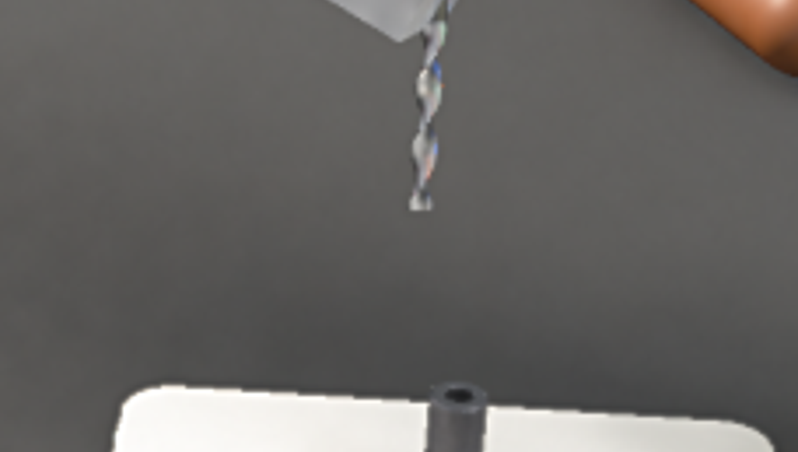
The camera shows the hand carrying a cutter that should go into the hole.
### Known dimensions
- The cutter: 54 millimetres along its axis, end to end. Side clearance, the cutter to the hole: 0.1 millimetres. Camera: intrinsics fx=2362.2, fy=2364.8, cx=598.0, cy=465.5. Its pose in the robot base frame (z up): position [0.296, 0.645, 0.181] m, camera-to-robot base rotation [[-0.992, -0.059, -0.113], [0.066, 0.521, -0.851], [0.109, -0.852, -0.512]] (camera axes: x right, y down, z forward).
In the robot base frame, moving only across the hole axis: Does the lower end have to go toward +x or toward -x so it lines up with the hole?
-x
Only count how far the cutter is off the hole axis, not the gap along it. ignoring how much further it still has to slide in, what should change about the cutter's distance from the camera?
make it closer
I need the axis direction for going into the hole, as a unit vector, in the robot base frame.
[0.00, 0.00, -1.00]
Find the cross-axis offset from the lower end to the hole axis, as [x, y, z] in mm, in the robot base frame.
[-6.2, 38.8, 0.0]
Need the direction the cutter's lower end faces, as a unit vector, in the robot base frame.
[0.00, 0.00, -1.00]
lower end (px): (419, 208)
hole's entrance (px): (459, 394)
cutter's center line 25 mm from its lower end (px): (431, 51)
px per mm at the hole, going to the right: 7.2
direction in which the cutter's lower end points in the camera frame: [-0.11, 0.85, 0.51]
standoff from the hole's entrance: 9.7 mm
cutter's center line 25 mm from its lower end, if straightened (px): (431, 51)
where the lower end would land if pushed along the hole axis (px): (414, 266)
